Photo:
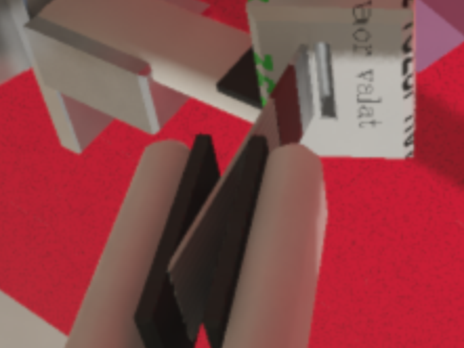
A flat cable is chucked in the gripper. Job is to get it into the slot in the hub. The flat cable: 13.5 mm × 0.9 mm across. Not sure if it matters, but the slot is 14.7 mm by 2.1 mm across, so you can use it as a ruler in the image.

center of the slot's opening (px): [324, 83]
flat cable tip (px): [307, 80]
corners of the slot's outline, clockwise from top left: [313, 44], [328, 45], [335, 118], [321, 118]
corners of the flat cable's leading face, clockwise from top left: [300, 43], [307, 45], [314, 114], [308, 113]
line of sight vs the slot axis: 47 degrees

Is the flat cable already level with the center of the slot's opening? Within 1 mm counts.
yes
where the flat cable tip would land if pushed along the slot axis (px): [308, 78]

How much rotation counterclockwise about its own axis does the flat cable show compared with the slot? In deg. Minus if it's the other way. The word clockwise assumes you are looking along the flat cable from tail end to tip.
0

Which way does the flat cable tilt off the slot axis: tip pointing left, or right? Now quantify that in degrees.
14 degrees right

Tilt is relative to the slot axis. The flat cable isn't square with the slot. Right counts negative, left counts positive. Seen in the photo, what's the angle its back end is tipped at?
14°

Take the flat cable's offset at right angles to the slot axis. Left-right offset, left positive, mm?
2.4 mm
